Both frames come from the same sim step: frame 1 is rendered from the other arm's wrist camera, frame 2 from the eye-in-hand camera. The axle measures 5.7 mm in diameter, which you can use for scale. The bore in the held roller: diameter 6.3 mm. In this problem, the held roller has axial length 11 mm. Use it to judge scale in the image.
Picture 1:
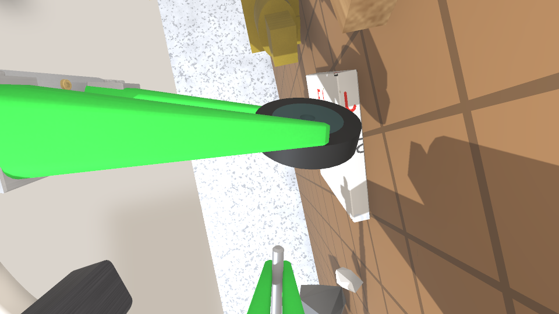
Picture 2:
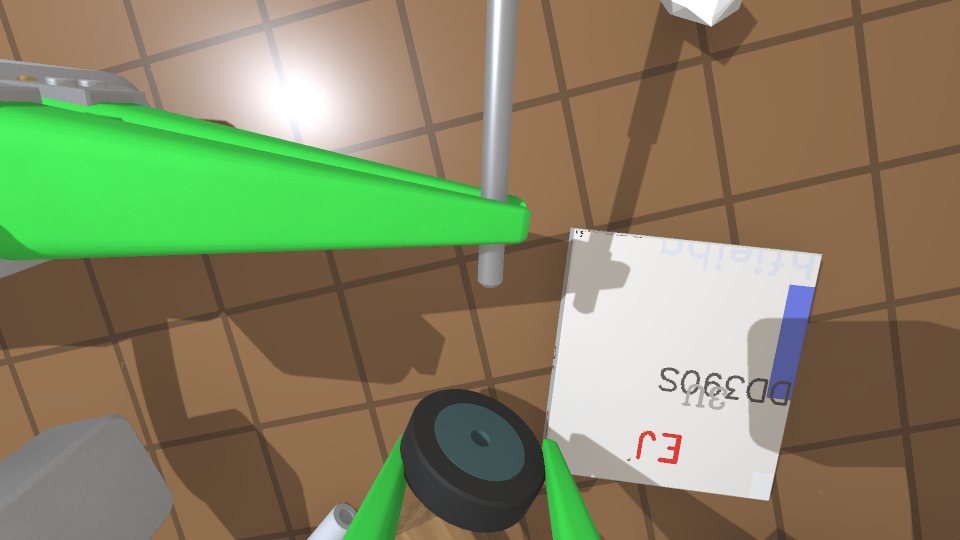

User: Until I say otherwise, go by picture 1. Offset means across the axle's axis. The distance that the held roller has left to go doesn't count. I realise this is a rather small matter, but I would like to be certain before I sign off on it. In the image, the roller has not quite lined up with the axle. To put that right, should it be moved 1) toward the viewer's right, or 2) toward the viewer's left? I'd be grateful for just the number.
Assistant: 2

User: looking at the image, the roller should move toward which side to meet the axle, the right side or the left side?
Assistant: the left side

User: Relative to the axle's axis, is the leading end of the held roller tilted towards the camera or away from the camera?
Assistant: Away

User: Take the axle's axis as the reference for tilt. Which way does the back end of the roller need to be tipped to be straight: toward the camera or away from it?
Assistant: The back end needs to be tipped away from the camera.

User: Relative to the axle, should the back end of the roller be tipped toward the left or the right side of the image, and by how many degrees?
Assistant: Toward the left side, 2 degrees

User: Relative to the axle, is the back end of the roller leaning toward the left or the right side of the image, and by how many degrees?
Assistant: Toward the right side, 2 degrees
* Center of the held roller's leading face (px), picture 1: (304, 140)
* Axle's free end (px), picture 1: (278, 247)
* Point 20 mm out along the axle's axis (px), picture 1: (279, 209)
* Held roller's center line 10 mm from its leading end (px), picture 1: (307, 119)
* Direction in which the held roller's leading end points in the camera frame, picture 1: [-0.04, 0.82, 0.57]
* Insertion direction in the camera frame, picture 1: [-0.03, 0.97, 0.25]
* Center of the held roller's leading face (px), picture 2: (480, 438)
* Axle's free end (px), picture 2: (489, 285)
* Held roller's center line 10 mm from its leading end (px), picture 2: (468, 461)
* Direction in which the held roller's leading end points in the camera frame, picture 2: [0.38, -0.86, -0.34]
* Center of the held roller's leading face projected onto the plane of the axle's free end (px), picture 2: (487, 269)
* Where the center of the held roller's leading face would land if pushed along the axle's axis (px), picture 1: (298, 248)

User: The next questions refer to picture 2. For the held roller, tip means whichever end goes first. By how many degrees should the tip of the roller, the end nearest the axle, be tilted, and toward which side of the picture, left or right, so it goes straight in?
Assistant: 20° to the left
